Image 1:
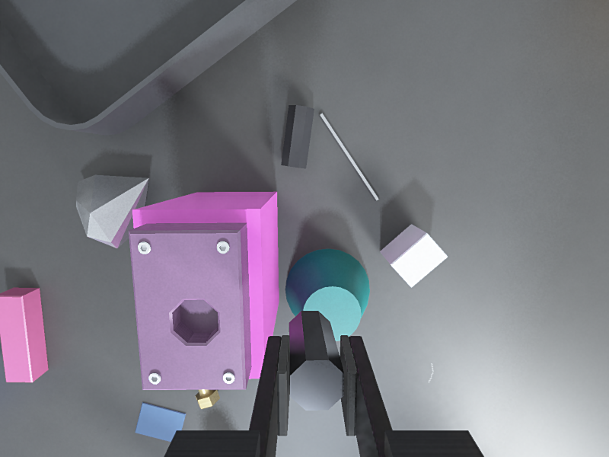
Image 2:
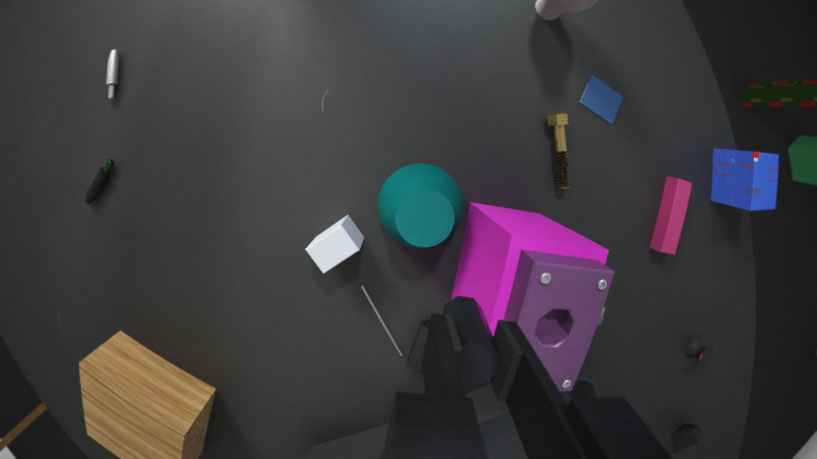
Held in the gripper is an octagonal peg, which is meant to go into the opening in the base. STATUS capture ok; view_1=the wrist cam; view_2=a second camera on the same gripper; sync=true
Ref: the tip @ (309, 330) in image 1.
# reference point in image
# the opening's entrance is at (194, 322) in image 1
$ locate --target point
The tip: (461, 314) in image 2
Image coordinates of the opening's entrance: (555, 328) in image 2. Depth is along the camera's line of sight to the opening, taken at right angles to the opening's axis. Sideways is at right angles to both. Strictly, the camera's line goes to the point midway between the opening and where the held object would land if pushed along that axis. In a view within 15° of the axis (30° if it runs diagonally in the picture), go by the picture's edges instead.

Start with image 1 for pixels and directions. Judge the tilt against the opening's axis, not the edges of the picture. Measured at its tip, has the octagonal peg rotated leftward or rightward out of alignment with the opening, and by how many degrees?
Leftward, 3°
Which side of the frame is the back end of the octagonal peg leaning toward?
Right
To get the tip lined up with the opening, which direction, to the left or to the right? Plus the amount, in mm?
left, 38 mm
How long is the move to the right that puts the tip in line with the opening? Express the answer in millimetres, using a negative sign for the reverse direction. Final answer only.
-38
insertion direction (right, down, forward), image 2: [0.00, -0.22, 0.98]
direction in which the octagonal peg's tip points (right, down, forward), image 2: [0.05, -0.21, 0.98]
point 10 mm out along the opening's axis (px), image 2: (565, 341)
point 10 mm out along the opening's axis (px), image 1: (185, 335)
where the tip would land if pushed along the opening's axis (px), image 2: (461, 313)
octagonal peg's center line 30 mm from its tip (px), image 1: (316, 380)
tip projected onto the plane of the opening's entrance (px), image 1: (309, 329)
